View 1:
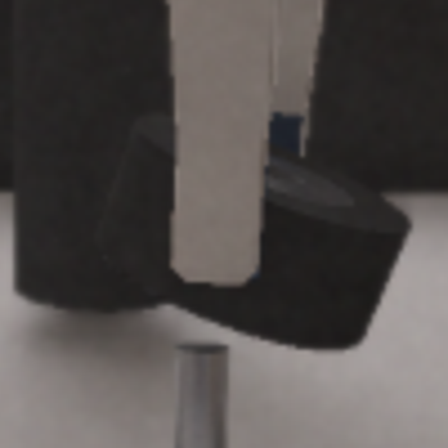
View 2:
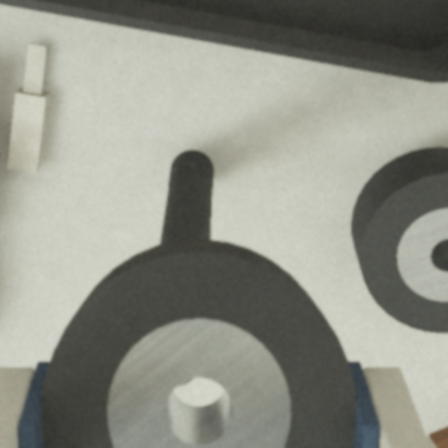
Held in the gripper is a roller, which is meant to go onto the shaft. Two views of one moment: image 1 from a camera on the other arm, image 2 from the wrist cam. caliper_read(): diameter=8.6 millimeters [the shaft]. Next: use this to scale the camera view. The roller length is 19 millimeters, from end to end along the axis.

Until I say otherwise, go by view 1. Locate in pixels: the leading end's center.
x=229, y=290
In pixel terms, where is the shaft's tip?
x=203, y=347
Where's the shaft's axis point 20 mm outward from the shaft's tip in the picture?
x=206, y=218
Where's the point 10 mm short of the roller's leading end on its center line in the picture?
x=252, y=228
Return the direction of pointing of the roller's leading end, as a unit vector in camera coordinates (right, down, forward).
[-0.33, 0.84, 0.43]
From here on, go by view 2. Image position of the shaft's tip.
x=173, y=365
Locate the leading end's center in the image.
x=198, y=376
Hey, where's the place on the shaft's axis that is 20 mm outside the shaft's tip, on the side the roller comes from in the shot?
x=166, y=441
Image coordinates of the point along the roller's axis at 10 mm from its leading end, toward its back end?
x=198, y=393
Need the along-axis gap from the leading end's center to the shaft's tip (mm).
10.0
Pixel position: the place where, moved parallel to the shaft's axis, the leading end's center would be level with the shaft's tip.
x=200, y=342
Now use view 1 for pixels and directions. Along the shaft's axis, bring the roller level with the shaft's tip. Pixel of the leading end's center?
x=227, y=354
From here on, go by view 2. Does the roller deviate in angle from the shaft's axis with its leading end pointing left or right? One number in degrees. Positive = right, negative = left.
-0.5
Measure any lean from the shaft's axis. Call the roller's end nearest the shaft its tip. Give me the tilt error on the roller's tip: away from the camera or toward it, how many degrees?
Away from the camera, 19.7°
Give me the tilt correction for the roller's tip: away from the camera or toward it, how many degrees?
Toward the camera, 19.7°
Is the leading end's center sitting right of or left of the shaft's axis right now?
Right
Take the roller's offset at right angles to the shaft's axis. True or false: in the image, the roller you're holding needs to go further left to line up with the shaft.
True
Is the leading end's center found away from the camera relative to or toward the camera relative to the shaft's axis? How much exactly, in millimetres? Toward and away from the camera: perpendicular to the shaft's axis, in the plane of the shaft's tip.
4.9 mm toward
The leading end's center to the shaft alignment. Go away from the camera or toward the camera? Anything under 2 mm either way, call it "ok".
Away
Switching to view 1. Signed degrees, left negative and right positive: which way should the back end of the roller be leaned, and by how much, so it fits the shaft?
-19.1°
